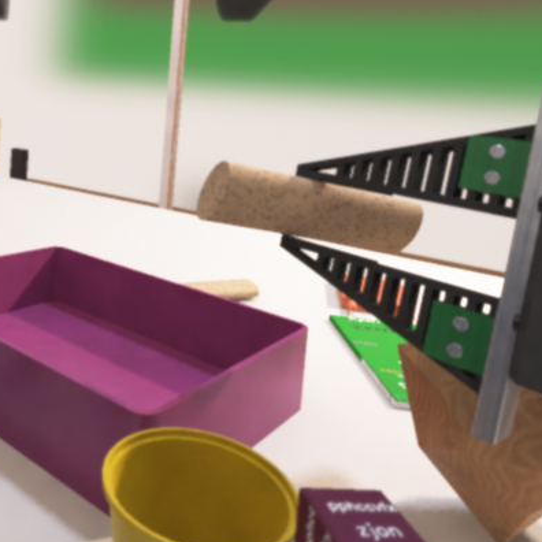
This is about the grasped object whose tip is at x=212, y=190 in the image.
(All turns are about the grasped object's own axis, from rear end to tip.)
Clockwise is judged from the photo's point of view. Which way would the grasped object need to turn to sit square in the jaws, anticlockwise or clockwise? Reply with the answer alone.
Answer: Anticlockwise
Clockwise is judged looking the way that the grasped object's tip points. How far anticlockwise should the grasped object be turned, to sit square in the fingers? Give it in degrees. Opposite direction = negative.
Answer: -24
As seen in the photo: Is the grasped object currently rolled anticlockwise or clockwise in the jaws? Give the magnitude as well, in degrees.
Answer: 24° clockwise
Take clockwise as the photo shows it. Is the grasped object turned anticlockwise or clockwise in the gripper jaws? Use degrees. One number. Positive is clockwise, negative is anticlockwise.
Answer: 24
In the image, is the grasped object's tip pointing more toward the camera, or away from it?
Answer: Toward
